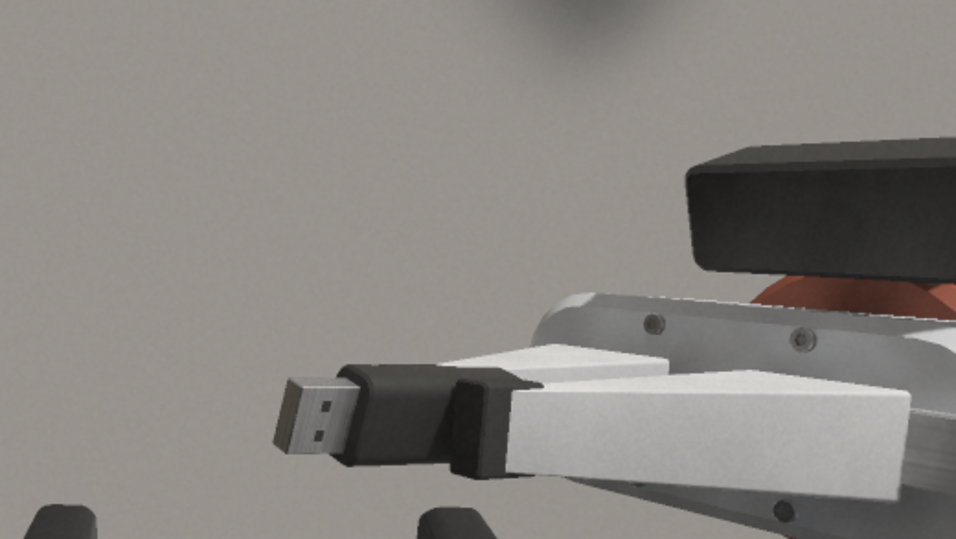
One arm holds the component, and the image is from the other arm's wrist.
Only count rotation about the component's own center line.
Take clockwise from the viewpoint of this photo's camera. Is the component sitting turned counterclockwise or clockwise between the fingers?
clockwise
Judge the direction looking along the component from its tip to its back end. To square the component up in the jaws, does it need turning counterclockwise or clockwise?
counterclockwise
